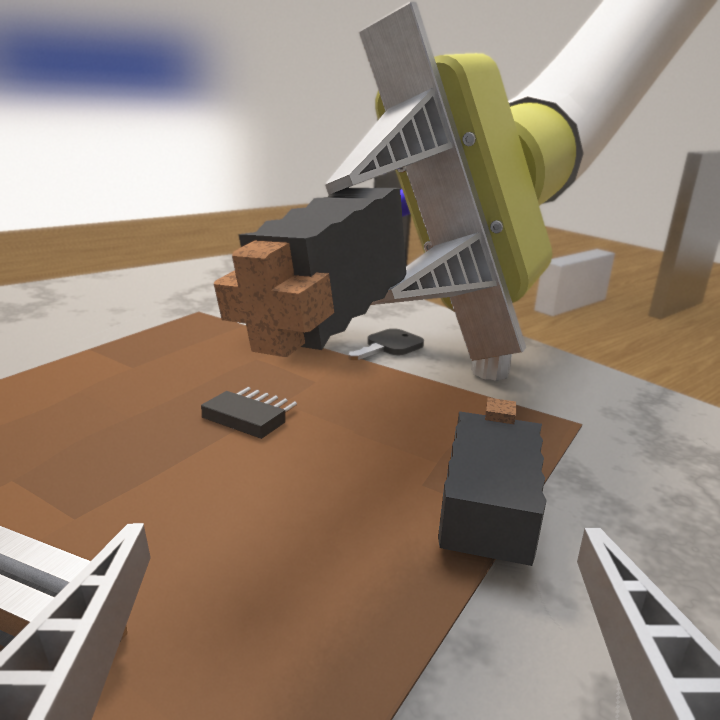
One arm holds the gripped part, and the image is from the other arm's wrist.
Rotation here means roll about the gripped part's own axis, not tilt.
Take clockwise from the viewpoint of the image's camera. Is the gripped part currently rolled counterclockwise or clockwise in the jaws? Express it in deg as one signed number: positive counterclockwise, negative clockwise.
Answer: -19
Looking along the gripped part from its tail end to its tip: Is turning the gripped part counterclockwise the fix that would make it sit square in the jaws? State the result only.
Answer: No
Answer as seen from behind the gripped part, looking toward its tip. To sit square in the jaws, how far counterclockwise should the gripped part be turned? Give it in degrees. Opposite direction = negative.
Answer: -19
